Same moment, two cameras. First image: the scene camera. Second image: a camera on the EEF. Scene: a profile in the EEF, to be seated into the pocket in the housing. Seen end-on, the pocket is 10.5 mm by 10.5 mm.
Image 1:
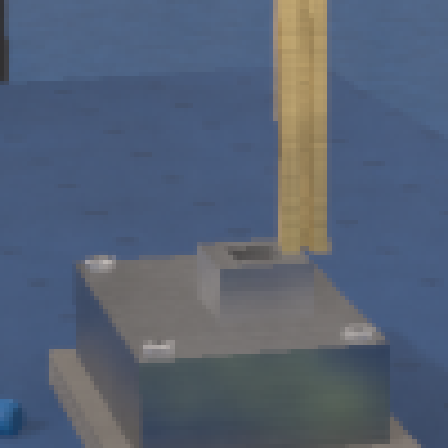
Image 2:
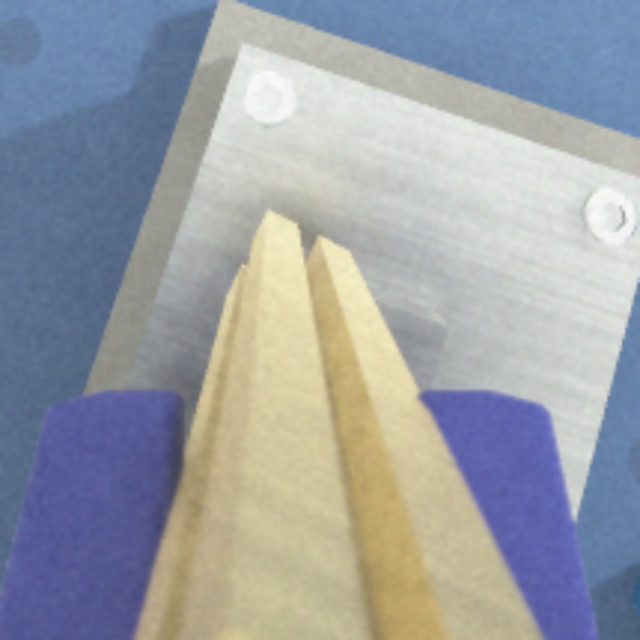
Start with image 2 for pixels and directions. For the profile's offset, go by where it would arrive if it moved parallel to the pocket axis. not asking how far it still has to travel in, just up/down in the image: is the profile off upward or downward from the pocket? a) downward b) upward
b

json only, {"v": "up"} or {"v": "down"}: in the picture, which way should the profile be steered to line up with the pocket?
{"v": "down"}

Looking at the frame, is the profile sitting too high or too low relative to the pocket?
Too high

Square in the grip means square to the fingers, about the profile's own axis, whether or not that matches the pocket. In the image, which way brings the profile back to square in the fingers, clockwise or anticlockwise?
anticlockwise

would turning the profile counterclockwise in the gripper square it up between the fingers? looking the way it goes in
yes

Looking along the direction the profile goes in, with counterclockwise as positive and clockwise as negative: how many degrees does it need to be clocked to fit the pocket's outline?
7°

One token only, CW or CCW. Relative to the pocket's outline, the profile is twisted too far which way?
CW

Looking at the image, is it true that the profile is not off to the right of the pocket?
Yes

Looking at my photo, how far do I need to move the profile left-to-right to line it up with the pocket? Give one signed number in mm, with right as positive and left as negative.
+4.6 mm

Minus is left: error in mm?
-4.6 mm
